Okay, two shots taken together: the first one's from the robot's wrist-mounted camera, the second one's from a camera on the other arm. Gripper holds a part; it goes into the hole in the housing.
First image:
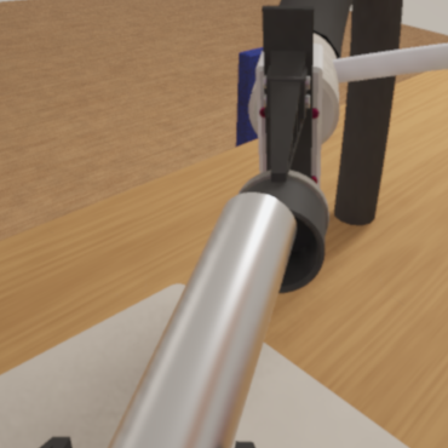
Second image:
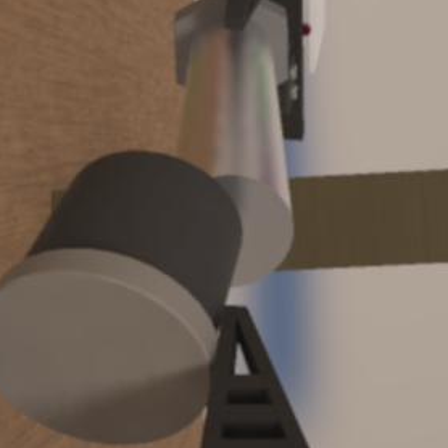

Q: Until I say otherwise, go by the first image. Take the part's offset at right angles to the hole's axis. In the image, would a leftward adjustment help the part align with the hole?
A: No

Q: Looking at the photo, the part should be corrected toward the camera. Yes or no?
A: No

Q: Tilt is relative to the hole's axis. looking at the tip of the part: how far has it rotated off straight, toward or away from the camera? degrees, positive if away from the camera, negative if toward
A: -13°

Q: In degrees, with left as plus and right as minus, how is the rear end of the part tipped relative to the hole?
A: +6°
